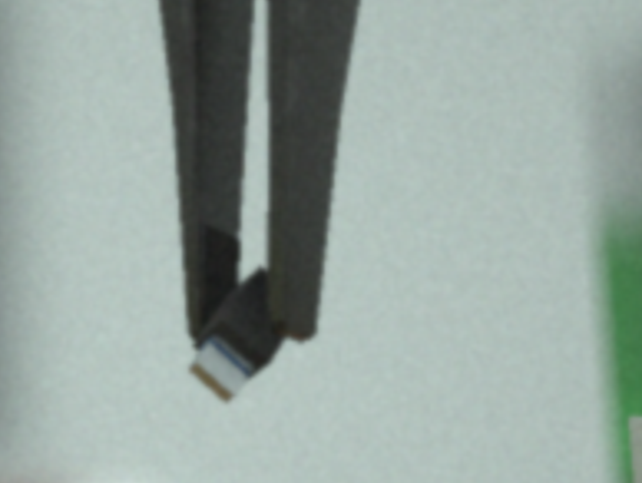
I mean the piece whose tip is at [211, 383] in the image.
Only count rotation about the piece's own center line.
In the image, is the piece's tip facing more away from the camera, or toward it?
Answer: Toward

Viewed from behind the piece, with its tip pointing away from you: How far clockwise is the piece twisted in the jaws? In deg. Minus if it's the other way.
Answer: 27

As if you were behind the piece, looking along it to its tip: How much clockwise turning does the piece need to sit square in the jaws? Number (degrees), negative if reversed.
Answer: -27

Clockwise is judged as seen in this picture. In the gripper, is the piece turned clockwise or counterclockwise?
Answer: Counterclockwise
